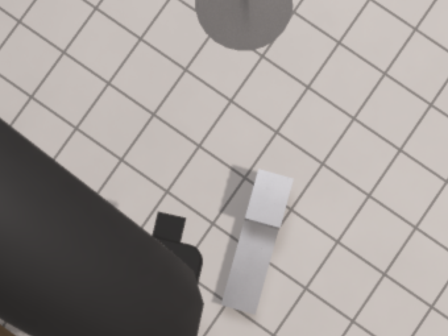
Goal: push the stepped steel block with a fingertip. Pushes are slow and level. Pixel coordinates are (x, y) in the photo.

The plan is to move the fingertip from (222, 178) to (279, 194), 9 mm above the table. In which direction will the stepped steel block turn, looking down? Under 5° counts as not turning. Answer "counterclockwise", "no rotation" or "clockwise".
clockwise
